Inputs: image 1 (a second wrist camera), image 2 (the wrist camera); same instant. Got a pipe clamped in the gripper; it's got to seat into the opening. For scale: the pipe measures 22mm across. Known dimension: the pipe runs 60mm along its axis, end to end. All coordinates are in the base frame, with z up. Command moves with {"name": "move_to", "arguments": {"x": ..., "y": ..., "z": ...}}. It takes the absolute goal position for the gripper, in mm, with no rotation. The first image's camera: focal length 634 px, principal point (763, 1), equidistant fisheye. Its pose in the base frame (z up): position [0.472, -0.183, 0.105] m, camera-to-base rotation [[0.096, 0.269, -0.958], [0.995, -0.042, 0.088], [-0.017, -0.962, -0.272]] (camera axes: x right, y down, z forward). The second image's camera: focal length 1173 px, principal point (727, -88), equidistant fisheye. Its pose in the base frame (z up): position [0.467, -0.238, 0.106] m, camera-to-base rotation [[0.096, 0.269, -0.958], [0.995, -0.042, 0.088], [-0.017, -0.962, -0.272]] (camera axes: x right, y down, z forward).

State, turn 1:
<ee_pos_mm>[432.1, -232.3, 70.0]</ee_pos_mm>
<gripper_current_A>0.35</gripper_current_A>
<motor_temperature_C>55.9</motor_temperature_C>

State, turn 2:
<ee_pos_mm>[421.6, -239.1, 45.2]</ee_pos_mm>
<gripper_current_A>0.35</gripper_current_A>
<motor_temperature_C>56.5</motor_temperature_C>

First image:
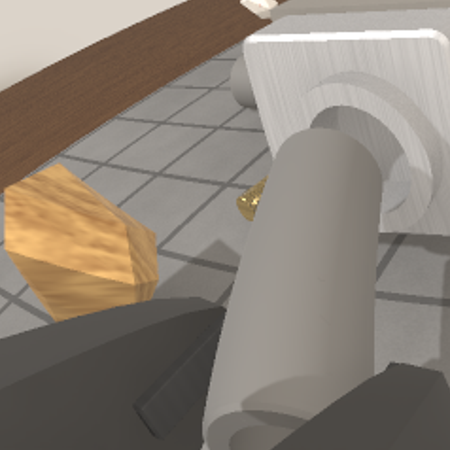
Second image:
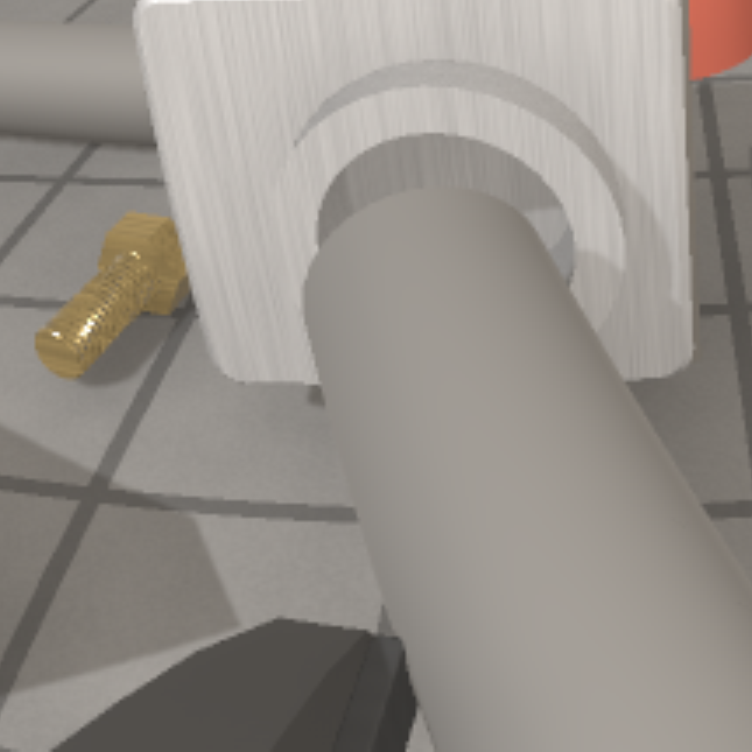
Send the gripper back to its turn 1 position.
{"name": "move_to", "arguments": {"x": 432.1, "y": -232.3, "z": 70.0}}
